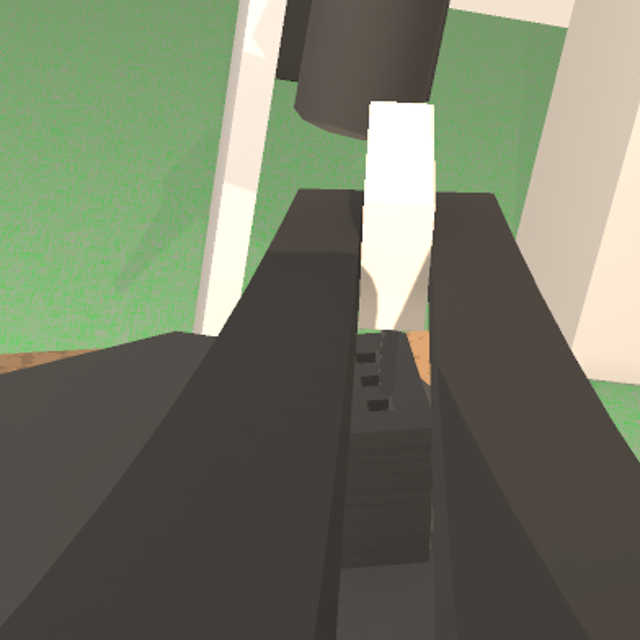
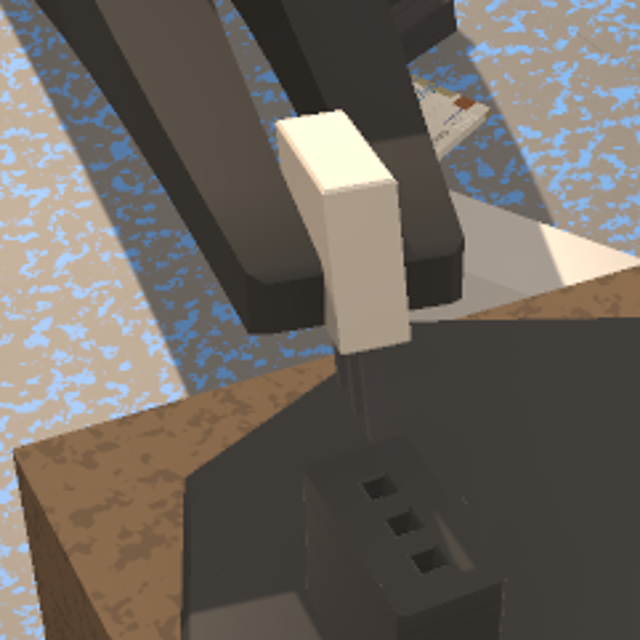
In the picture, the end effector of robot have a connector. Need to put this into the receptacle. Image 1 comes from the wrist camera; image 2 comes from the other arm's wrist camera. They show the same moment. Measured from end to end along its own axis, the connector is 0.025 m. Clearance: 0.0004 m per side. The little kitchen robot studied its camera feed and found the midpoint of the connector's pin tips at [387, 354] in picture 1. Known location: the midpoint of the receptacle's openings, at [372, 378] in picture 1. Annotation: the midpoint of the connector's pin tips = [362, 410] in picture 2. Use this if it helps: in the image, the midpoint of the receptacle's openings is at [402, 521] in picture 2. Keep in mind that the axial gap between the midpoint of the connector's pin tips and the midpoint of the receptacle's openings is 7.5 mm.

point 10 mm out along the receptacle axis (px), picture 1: [373, 298]
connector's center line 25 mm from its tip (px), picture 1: [401, 150]
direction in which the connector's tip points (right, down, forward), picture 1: [-0.05, 0.79, 0.61]
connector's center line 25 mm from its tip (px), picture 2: [333, 150]
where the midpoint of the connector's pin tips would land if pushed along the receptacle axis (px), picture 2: [362, 469]
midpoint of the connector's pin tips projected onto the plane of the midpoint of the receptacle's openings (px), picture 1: [386, 416]
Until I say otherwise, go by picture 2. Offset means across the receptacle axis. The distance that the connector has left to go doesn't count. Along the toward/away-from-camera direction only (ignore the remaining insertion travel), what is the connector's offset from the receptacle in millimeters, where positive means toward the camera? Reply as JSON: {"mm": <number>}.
{"mm": -7}
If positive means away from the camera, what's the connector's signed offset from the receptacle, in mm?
+7 mm
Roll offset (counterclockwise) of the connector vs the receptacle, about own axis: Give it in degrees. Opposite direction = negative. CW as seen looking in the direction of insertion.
-9.2
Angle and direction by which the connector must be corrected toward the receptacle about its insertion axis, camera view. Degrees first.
9.2° counterclockwise
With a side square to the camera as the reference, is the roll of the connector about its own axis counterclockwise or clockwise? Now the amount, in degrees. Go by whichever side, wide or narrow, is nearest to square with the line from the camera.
counterclockwise, 12.3°
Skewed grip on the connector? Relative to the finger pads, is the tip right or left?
right
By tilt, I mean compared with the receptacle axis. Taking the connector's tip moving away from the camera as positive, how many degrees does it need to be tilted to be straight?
12.0°
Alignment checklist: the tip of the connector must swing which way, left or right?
left
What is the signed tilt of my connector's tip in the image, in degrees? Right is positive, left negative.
5.5°
